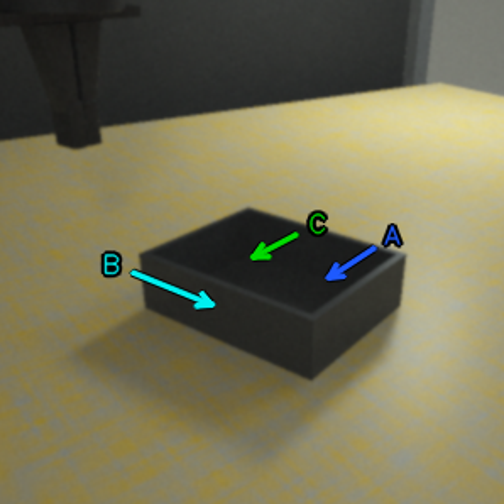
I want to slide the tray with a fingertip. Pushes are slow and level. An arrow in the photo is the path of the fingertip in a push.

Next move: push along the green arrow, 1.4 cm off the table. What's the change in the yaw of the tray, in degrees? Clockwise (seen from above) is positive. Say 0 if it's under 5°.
-19
